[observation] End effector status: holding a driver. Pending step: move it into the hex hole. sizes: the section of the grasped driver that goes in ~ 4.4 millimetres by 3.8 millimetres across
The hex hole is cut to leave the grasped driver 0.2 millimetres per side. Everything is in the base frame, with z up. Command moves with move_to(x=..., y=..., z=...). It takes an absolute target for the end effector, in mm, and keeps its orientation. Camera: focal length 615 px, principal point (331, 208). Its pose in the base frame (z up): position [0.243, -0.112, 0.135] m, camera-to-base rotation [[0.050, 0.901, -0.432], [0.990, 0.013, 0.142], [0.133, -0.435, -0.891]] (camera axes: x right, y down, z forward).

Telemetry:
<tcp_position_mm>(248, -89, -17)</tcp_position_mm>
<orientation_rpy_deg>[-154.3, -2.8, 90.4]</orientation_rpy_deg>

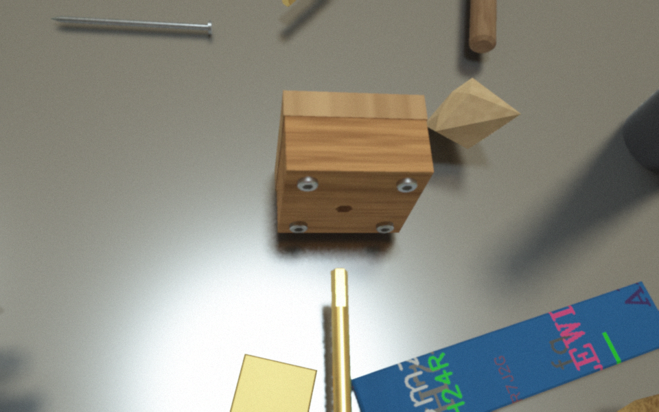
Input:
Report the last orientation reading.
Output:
[-154.3, -2.8, 90.4]

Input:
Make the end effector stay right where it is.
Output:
move_to(x=248, y=-89, z=-17)

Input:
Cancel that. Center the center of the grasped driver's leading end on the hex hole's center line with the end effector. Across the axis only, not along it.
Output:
move_to(x=248, y=-87, z=-17)
